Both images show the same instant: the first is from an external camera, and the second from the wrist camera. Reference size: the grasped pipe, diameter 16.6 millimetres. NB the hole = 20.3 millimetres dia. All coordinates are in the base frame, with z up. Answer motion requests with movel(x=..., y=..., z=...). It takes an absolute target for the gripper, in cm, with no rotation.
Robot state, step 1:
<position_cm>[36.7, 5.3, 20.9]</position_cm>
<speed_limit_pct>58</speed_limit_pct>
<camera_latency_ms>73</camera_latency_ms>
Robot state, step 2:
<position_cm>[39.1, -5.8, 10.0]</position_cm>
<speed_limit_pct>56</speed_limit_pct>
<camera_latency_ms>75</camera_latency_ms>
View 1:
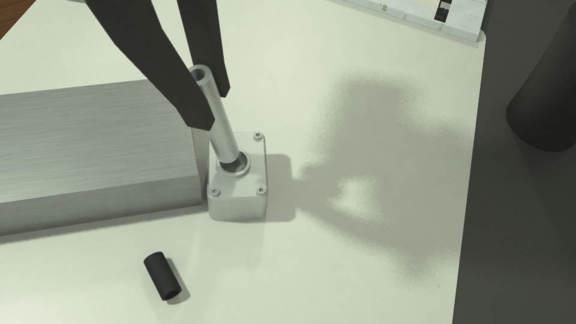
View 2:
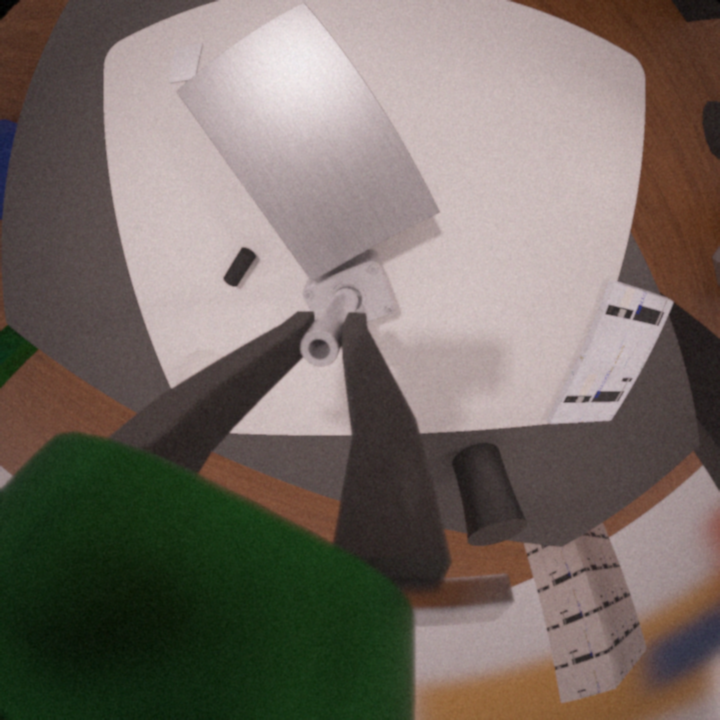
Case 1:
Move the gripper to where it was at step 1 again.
movel(x=36.7, y=5.3, z=20.9)
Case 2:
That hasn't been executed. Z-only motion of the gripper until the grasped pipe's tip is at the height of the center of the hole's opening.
movel(x=39.1, y=-5.8, z=9.0)
